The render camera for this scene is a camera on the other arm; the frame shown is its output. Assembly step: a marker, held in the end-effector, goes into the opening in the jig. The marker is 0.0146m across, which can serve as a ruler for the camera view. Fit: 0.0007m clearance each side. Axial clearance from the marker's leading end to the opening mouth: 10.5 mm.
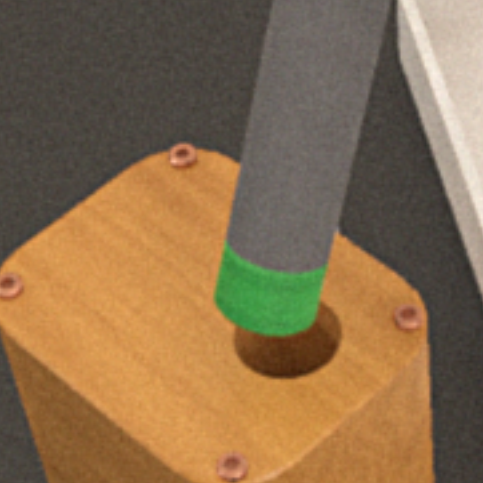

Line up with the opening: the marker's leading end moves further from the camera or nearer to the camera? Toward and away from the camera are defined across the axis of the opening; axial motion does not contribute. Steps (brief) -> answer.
Leading end at [263, 311], opening at [287, 335]
Gap along the axis ≈ 10.5 mm
Pushed straight in, it lands at [270, 357]
Its miss has a component of 18.7 px nearer to the camera
Scale that way ≈ 5.39 px/mm
Offset = 18.7 / 5.39 = 3.5 mm
Final answer: further
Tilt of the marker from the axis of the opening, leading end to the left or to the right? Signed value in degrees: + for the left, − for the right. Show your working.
Leading end at [263, 311]
30 mm back along its center line: [305, 122]
If it were straight, that would be at [242, 164]
The difference has a component of 69.2 px to the right
At about 7.67 px/mm, that's 69.2 / 7.67 = 9.0 mm
Its top leans asin(9.0 / 30) = 17° that way, so its leading end points to the left
Final answer: 17
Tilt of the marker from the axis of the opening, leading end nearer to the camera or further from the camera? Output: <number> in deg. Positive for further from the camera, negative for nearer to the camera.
-18
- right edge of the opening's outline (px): [341, 328]
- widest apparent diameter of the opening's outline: 110 px
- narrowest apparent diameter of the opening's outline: 85 px
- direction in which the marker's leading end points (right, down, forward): [-0.22, 0.83, 0.51]
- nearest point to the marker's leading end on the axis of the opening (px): [281, 289]
